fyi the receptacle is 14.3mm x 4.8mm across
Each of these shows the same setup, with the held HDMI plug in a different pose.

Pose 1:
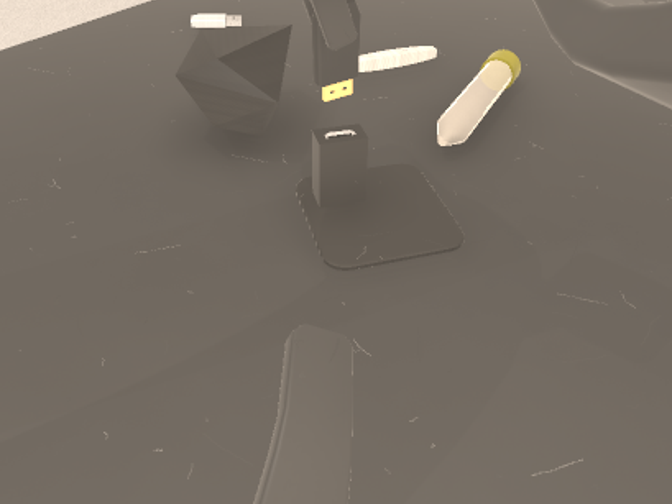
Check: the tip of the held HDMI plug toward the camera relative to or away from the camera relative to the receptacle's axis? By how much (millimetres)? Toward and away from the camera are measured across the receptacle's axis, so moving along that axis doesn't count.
away, 5 mm
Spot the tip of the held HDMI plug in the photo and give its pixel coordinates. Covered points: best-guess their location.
(336, 95)
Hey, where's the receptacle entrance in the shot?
(339, 133)
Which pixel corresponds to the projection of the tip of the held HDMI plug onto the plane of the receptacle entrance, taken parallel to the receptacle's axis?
(335, 128)

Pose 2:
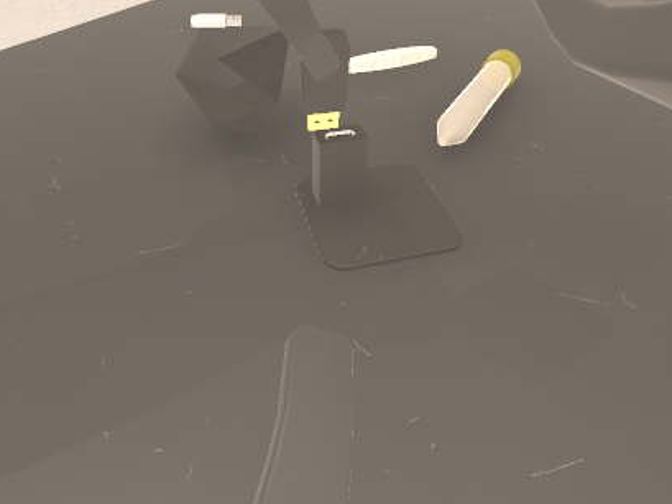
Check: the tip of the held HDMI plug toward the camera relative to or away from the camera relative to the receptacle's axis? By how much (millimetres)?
toward, 1 mm
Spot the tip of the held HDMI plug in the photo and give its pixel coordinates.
(321, 127)
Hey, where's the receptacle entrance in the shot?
(339, 133)
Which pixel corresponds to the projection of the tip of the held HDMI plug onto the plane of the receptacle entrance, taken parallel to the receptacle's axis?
(321, 134)

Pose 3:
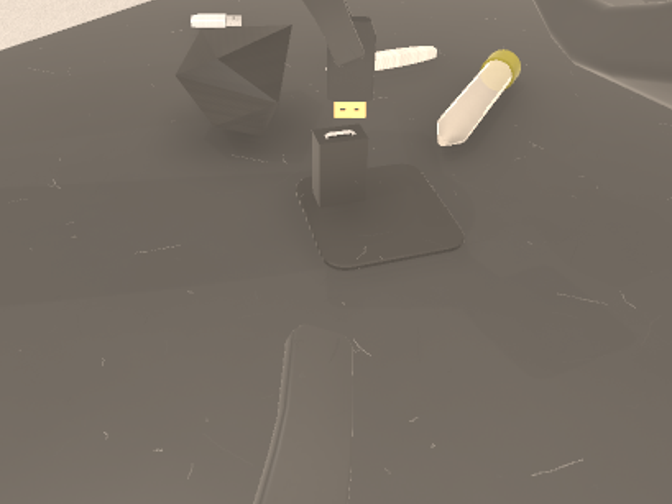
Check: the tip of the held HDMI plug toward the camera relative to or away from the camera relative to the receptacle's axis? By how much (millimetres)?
away, 1 mm
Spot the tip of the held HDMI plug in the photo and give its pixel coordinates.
(349, 115)
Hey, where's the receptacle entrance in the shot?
(339, 133)
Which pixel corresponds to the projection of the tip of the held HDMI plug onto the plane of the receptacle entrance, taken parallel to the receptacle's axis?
(348, 132)

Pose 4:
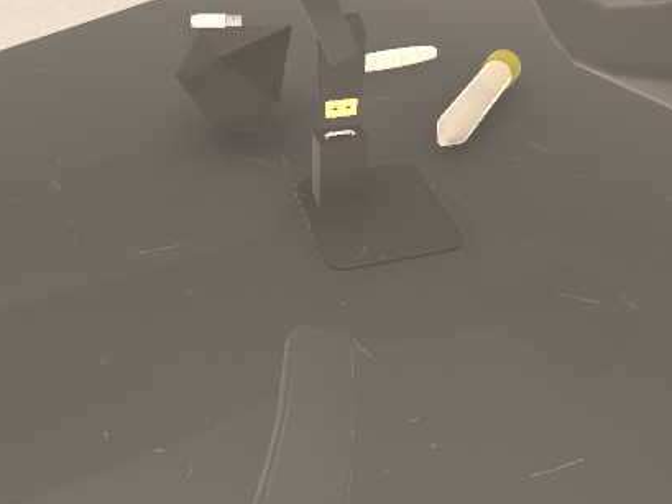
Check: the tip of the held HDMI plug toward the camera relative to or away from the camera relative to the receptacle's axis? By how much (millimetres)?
0 mm
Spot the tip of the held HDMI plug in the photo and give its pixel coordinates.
(340, 114)
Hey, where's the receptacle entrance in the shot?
(339, 133)
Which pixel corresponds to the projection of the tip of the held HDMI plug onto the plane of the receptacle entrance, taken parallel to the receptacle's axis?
(339, 133)

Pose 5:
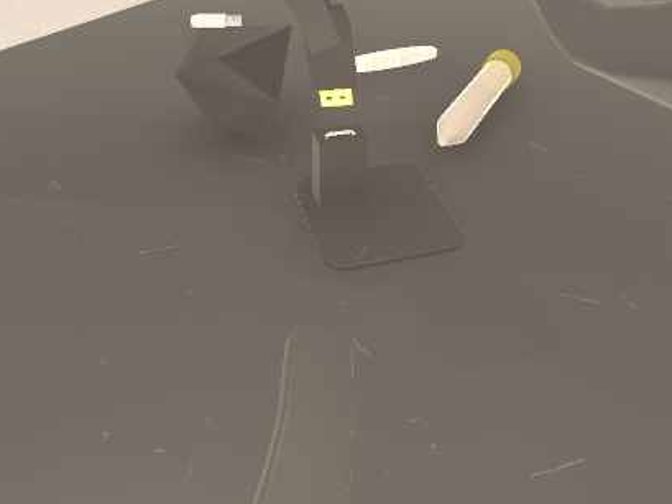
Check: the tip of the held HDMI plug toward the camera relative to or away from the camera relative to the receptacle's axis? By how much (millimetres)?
away, 5 mm
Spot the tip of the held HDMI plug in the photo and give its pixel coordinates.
(337, 103)
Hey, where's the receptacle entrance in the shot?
(339, 133)
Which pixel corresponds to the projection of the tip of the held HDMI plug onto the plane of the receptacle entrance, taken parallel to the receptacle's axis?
(337, 128)

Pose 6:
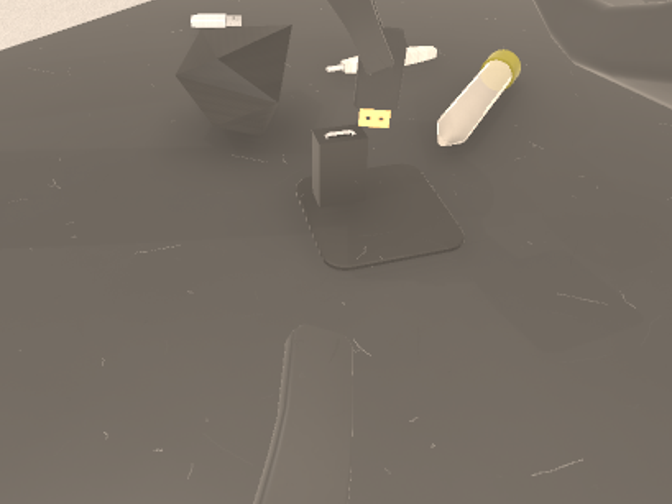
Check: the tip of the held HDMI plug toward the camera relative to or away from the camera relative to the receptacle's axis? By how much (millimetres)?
away, 6 mm
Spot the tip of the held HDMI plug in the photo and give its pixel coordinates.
(372, 125)
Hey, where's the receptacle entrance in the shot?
(339, 133)
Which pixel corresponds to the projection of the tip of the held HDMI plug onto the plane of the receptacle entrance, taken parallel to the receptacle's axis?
(372, 129)

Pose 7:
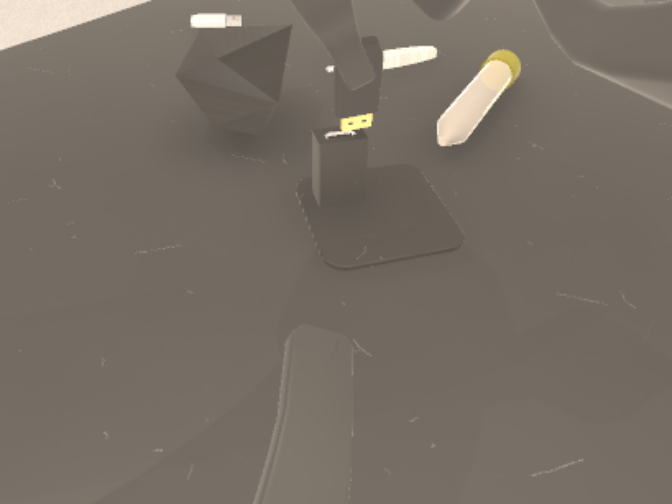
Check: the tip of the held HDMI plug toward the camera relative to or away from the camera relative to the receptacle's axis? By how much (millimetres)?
away, 2 mm
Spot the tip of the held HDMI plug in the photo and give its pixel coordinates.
(355, 126)
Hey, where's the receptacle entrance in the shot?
(339, 133)
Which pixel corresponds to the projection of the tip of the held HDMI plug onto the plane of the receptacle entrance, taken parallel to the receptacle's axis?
(355, 132)
